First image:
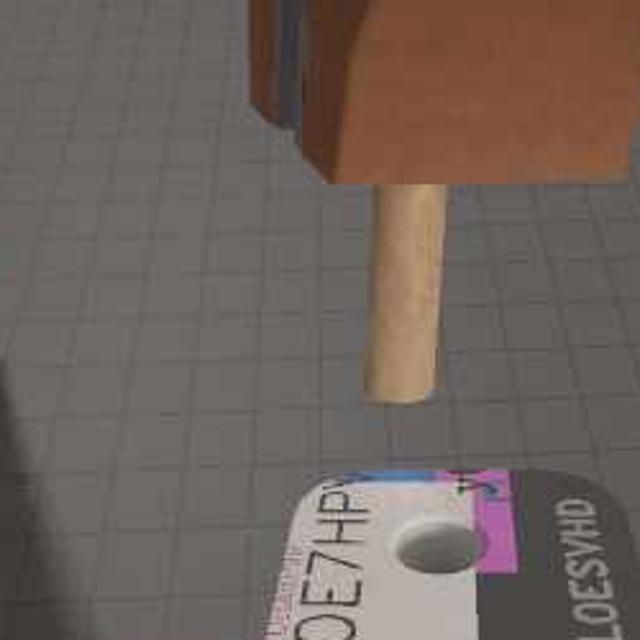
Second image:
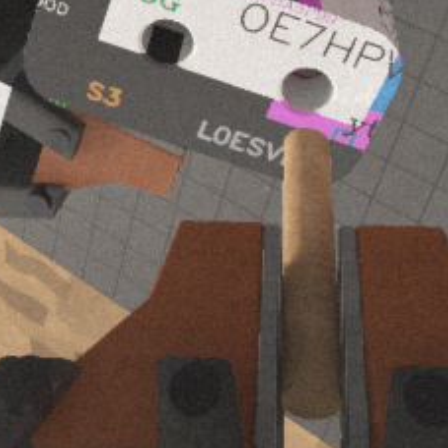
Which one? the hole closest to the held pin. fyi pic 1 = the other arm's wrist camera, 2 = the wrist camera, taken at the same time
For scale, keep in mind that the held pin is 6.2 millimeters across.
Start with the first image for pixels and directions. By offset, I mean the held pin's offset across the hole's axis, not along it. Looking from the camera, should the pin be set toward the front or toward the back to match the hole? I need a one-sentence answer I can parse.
It should be set toward the back.
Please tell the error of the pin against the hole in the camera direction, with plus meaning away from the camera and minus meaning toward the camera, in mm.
-1 mm
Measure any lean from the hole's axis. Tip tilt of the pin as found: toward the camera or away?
As found, the tip is tilted 2° toward the camera.
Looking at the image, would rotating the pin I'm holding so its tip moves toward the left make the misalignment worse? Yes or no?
Yes
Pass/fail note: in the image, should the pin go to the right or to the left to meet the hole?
To the right
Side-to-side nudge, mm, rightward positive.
3 mm
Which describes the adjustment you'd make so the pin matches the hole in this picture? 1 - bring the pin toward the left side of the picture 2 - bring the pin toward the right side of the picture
2
